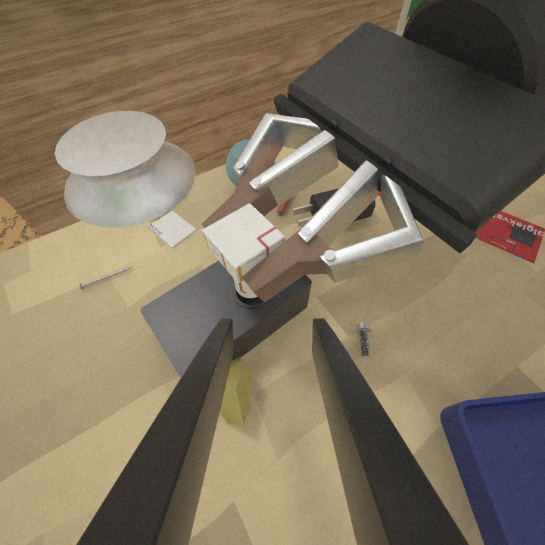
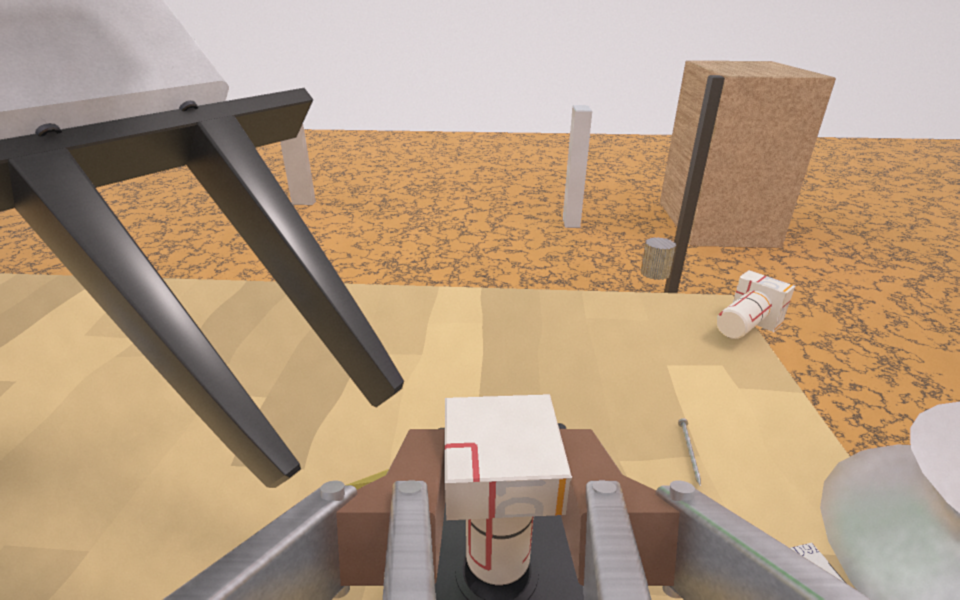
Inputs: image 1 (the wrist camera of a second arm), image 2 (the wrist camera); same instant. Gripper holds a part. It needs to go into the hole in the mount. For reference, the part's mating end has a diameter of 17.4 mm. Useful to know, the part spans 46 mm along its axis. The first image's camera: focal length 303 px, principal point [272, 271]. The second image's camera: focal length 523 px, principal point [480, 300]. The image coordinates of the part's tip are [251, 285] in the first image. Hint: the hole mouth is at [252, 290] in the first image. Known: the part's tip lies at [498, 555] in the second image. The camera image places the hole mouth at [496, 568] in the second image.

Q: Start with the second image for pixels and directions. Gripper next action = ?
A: It's lined up and straight, so slide it straight in.
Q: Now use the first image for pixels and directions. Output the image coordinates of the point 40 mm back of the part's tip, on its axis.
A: [244, 241]
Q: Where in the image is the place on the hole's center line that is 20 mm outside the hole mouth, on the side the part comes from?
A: [249, 271]
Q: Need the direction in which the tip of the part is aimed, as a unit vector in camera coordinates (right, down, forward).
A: [0.02, 0.54, 0.84]
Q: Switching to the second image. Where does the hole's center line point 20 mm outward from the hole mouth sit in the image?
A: [498, 521]
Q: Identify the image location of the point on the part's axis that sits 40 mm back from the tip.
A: [502, 450]
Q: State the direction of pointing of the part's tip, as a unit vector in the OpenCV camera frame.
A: [-0.01, 0.87, 0.50]
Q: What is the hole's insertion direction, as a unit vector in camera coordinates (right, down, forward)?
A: [0.00, 0.86, 0.50]
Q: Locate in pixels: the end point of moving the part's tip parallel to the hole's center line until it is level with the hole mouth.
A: [497, 567]
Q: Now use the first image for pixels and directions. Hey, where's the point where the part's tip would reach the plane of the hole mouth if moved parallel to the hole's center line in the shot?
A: [251, 289]
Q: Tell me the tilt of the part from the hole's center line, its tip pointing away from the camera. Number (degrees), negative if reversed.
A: 0
